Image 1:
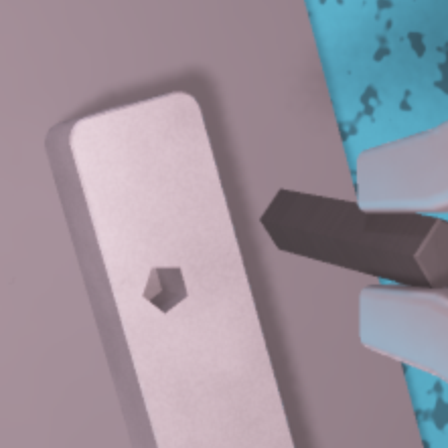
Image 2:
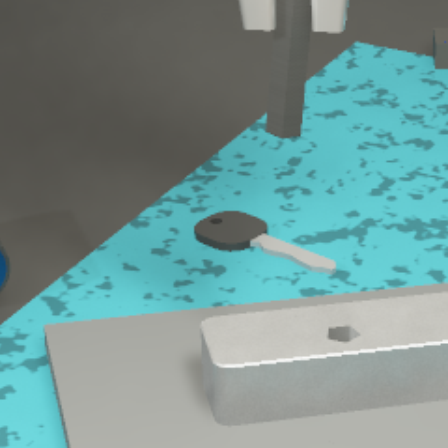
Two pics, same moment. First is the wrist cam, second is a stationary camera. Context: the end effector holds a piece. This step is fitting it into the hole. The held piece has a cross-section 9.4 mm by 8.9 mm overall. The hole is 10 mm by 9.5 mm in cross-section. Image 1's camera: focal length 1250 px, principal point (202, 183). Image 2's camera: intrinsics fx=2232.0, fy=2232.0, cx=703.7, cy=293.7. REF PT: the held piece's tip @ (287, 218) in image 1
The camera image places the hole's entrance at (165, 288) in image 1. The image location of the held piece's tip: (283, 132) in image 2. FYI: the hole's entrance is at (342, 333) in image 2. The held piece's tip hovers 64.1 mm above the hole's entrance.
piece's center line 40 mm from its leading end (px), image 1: (437, 252)
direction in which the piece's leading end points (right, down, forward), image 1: [-0.41, -0.08, 0.91]
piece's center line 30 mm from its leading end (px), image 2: (292, 27)
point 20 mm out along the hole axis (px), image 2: (342, 272)
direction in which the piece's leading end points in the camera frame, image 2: [-0.16, 0.88, 0.44]
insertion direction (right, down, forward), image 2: [-0.08, 0.88, 0.48]
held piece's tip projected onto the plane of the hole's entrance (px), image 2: (286, 339)
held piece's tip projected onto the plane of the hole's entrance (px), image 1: (146, 213)

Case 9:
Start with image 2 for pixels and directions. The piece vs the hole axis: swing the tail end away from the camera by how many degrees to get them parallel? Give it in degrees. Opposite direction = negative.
-1

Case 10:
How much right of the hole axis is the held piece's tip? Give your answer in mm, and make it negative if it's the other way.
-15.6

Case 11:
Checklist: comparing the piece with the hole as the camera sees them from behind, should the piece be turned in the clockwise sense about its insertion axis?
No

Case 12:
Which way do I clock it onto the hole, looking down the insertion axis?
Counterclockwise

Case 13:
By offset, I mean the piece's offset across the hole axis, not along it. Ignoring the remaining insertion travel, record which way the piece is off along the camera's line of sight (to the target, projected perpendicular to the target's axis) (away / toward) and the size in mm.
Toward, 2.6 mm

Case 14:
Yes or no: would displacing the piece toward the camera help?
No

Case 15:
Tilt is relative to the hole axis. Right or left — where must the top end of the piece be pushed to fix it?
It must be pushed to the left.

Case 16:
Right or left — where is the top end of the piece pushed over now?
It is pushed over to the right.

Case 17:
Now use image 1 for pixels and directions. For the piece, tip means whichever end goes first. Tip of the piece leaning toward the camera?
Yes

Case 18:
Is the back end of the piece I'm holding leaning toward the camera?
No.
